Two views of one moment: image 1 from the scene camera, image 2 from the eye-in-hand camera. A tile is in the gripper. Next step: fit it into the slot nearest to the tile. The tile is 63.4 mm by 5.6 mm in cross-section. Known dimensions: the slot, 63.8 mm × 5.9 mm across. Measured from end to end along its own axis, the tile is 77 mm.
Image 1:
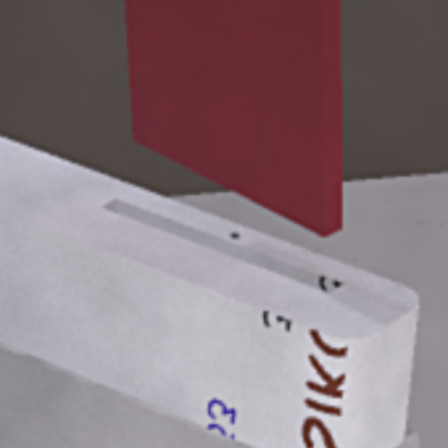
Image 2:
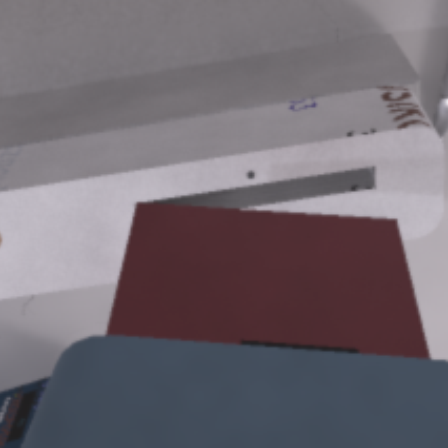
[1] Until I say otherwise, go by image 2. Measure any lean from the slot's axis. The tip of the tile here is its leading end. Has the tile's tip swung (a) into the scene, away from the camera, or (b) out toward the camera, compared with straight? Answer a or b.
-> b

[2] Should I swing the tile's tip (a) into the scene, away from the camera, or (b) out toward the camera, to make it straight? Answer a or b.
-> a

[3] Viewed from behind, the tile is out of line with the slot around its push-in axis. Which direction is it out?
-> Clockwise

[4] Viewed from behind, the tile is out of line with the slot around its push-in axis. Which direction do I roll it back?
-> Counterclockwise

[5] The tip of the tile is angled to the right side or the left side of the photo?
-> It is angled to the right side.
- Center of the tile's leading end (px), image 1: [234, 184]
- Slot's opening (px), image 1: [219, 244]
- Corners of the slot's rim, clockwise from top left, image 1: [100, 207], [116, 198], [344, 284], [329, 293]
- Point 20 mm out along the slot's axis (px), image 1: [224, 163]
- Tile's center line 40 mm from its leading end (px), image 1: [228, 15]
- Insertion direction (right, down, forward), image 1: [-0.06, 0.82, 0.57]
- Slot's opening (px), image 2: [254, 195]
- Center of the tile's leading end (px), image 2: [267, 220]
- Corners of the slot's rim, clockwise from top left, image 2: [132, 203], [375, 166], [376, 188], [138, 224]
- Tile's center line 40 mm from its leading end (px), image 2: [268, 322]
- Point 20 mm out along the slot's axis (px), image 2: [255, 230]
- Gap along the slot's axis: 15.8 mm
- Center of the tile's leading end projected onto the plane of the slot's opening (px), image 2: [265, 193]
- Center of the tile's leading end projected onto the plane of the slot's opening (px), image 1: [230, 248]
